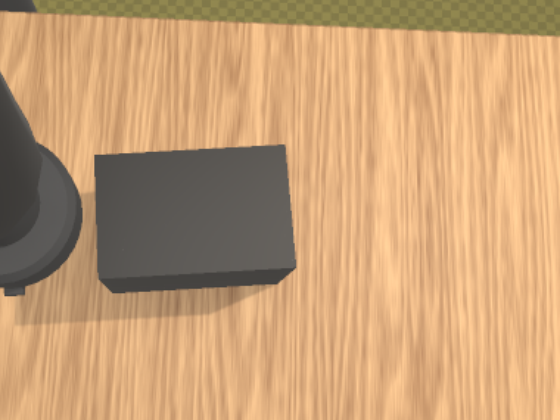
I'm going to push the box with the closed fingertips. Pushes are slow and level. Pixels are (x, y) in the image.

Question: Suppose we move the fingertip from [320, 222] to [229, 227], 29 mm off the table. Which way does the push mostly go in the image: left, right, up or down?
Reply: left

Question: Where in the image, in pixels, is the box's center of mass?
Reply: [192, 224]

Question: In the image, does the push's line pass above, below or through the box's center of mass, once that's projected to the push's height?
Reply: Through it

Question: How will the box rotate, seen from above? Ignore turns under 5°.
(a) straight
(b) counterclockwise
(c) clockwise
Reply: a
